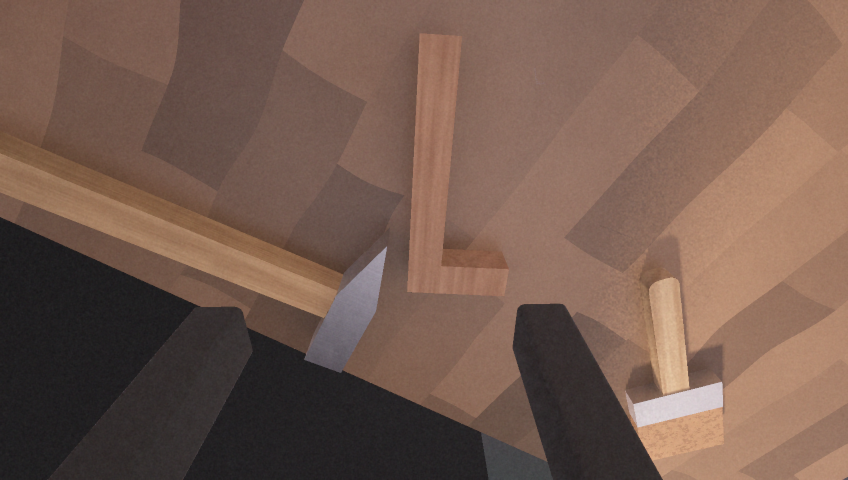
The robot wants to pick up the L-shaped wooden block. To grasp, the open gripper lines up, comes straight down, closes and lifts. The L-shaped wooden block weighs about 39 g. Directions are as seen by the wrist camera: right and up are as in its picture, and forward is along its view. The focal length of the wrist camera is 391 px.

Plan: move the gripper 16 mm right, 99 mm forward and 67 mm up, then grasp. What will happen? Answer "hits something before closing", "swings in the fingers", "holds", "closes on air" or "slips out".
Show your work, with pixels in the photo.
Open fingertips: (368, 151) and (500, 150)
Their height above the table: 12 mm
Way in: clear.
The fingers overlap it by 9 mm from their tips.
Width at the pads: 18 mm
Once gripped, the pads press on it head-on.
Weight: about 39 g
Center of mass: (440, 200), 27 mm horizontally from the middle of where it's gripped
The pads can hold that.
Answer: holds
